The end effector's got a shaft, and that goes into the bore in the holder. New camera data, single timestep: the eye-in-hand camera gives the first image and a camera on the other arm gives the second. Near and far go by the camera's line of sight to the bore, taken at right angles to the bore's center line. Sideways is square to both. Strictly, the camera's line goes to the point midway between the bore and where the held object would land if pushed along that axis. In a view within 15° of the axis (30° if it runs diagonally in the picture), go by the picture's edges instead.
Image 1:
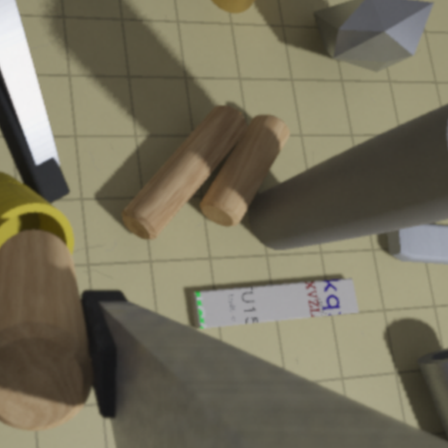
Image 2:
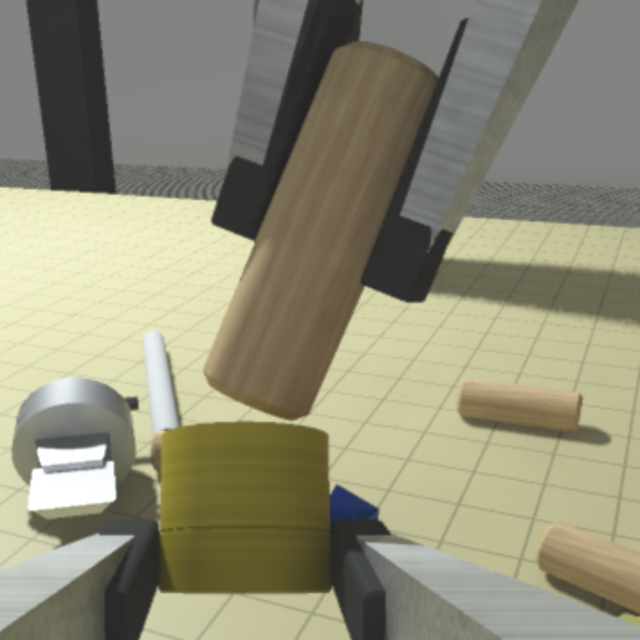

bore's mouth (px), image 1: (26, 255)
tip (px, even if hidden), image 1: (33, 266)
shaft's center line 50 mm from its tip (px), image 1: (33, 369)
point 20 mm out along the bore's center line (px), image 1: (70, 295)
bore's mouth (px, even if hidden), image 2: (245, 437)
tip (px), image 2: (251, 401)
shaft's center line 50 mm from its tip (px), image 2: (382, 93)
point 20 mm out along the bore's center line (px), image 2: (245, 315)
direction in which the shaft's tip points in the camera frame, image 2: [-0.39, 0.91, 0.15]
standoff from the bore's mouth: 5.7 mm
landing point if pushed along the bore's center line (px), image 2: (251, 437)
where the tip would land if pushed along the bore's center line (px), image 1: (22, 256)
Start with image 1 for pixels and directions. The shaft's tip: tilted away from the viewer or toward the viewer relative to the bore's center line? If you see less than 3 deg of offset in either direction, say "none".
away
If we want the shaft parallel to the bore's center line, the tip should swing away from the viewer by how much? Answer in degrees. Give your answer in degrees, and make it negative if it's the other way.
-27
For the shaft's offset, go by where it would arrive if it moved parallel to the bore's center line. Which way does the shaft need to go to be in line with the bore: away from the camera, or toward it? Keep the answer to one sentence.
It needs to go away from the camera.
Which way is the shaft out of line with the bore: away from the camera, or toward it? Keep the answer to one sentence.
It is out of line toward the camera.
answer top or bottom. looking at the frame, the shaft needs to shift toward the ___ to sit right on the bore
top
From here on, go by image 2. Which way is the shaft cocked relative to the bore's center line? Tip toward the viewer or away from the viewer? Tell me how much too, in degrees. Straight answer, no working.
away, 20 deg
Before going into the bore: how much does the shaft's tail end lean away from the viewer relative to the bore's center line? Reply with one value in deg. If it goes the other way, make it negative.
-20
